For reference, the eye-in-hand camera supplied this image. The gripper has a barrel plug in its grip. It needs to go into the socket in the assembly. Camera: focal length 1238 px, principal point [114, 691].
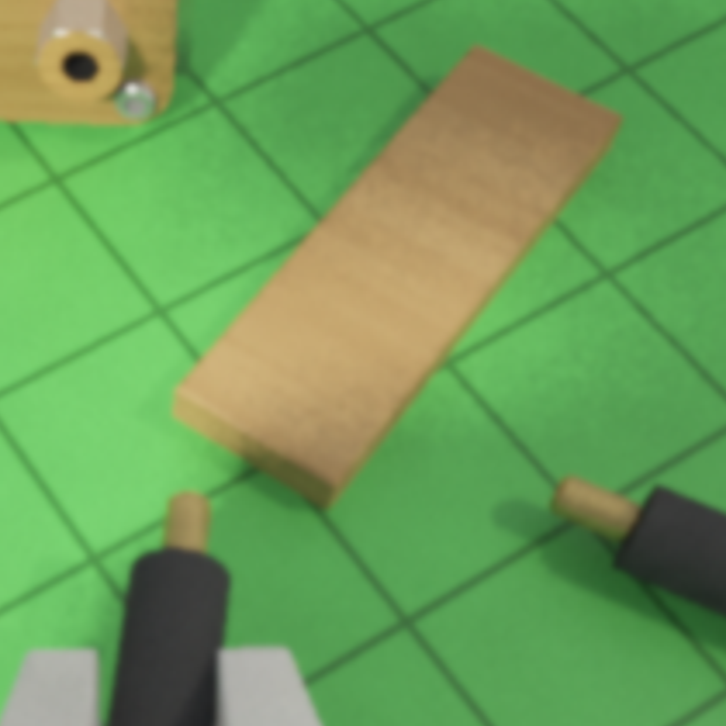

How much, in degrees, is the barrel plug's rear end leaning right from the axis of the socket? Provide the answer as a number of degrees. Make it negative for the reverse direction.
-4
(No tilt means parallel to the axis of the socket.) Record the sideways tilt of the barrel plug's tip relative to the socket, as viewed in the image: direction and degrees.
Right, 4°
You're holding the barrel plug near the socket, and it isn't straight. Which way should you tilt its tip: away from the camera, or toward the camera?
toward
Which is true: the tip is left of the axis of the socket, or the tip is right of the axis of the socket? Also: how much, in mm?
right, 18.4 mm
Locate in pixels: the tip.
[189, 500]
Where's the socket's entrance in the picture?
[79, 67]
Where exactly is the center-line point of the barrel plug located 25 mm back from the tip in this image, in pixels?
[166, 681]
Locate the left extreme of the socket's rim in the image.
[59, 65]
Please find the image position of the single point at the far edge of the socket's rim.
[79, 83]
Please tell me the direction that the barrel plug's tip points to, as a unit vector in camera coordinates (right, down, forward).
[0.13, -0.87, 0.47]
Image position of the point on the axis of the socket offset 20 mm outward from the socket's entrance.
[68, 175]
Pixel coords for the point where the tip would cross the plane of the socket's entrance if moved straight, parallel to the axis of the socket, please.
[209, 77]
